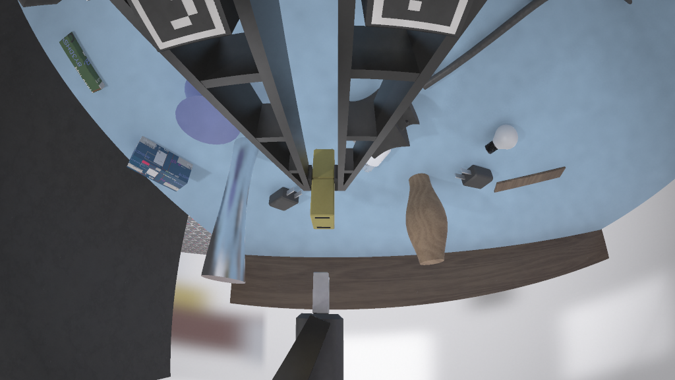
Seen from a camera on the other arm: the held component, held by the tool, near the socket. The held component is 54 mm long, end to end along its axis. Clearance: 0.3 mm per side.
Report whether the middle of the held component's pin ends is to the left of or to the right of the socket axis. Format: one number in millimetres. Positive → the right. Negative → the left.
0
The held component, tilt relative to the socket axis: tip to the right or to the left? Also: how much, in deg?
0°
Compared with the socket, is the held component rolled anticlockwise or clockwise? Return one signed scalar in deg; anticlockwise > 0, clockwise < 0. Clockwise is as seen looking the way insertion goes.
0
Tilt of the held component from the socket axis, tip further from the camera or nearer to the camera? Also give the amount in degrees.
0°
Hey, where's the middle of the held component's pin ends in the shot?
(321, 274)
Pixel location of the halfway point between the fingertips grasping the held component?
(323, 318)
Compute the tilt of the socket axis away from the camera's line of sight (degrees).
69°
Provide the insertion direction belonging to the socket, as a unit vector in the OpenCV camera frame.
[0.00, -0.88, 0.48]
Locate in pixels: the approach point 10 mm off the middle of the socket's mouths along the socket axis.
(322, 242)
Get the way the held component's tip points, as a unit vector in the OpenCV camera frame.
[0.00, -0.88, 0.48]
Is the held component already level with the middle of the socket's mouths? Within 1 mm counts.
No
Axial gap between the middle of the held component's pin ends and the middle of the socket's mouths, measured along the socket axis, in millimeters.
25 mm
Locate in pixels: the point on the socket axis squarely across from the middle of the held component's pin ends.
(321, 274)
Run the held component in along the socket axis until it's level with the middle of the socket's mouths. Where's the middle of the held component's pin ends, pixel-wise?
(322, 222)
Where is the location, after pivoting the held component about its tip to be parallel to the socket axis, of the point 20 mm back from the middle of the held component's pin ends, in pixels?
(321, 319)
